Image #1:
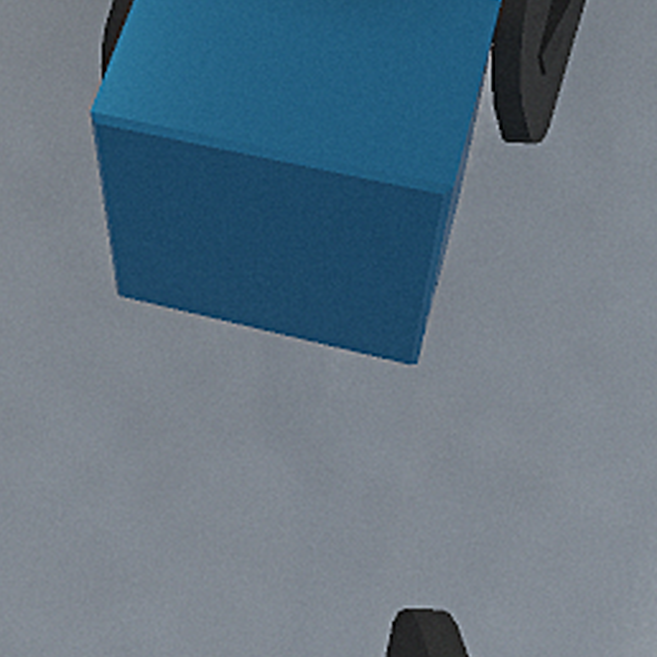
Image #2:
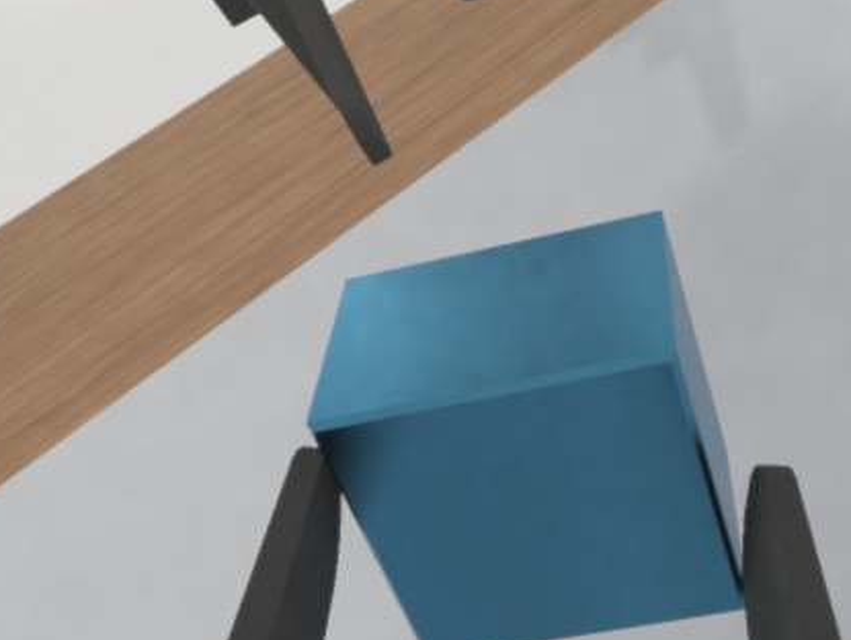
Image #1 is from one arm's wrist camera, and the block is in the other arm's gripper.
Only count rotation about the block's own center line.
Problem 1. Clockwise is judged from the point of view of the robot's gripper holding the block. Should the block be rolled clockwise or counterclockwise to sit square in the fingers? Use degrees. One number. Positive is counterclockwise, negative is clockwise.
-17
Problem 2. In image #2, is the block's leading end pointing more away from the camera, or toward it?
away
